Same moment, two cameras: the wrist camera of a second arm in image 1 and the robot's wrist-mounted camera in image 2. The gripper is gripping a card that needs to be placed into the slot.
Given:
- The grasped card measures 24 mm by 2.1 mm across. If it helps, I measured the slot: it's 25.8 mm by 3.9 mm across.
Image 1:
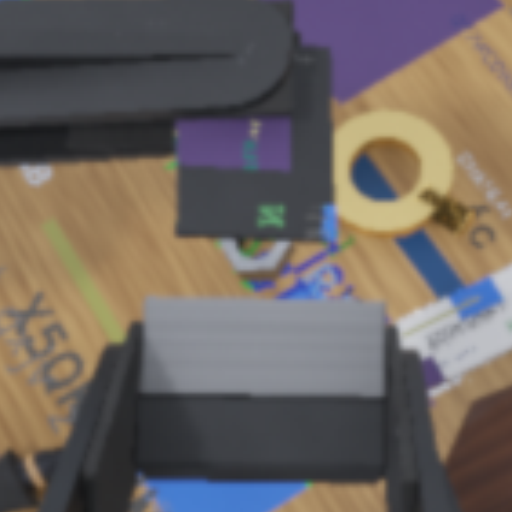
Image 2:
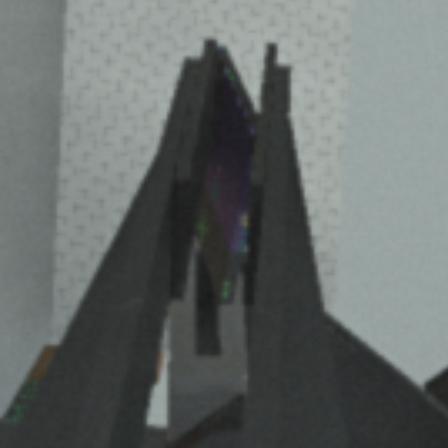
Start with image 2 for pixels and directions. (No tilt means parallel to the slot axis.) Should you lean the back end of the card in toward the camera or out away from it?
away
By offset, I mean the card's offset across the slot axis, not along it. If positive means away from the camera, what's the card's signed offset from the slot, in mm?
-1.9 mm
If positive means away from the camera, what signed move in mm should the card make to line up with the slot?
+1.9 mm
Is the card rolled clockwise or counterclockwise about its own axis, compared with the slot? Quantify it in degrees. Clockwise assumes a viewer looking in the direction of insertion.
13° counterclockwise
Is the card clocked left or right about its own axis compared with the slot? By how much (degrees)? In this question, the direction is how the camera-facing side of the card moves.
13° right
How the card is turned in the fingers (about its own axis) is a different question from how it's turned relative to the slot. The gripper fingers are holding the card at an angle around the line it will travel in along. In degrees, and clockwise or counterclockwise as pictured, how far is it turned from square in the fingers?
19 degrees, counterclockwise
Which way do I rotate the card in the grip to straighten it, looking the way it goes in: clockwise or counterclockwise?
clockwise
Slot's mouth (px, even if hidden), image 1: (266, 311)
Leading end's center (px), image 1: (256, 239)
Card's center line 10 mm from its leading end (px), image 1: (256, 175)
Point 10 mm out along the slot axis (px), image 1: (269, 247)
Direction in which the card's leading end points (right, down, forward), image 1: [0.03, 0.97, -0.26]
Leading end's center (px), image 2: (208, 252)
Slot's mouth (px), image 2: (206, 299)
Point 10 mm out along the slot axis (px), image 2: (209, 252)
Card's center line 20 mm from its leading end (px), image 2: (226, 152)
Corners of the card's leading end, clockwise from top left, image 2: (185, 204), (197, 204), (232, 305), (219, 306)
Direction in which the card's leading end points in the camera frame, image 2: [-0.20, 0.88, 0.43]
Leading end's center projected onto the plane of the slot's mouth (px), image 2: (205, 307)
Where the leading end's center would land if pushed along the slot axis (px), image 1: (253, 312)
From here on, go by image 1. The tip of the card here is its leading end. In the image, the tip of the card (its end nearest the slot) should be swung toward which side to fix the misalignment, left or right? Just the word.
left
